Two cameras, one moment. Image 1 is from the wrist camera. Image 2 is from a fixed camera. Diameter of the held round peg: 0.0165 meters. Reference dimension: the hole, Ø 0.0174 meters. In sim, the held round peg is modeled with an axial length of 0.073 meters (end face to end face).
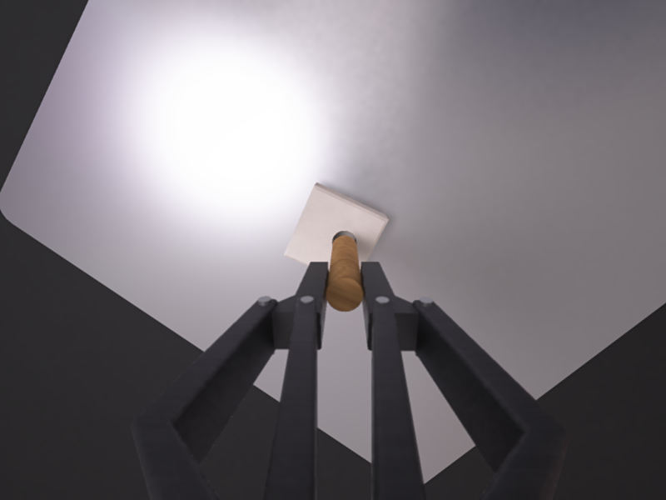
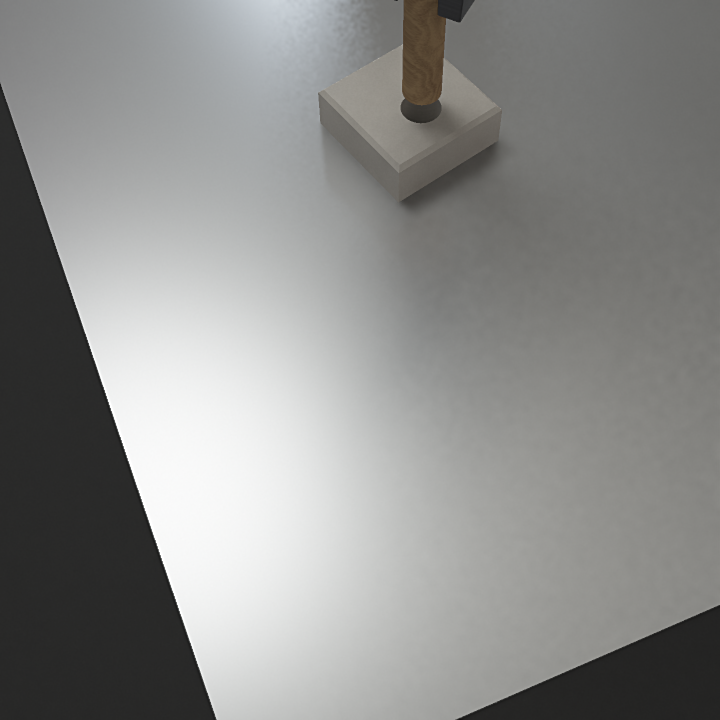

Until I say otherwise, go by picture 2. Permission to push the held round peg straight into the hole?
Yes. It's lined up and straight, so guide it straight in.
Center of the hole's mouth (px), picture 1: (344, 242)
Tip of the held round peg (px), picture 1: (344, 247)
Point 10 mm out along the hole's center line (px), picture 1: (344, 246)
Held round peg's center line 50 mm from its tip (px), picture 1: (344, 275)
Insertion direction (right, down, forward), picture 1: [0.04, -0.30, 0.95]
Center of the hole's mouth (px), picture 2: (421, 107)
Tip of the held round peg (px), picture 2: (421, 90)
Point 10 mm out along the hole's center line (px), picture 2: (421, 90)
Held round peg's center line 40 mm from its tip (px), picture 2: (424, 16)
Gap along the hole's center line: 11 mm
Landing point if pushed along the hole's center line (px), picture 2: (421, 108)
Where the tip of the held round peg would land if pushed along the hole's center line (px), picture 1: (344, 243)
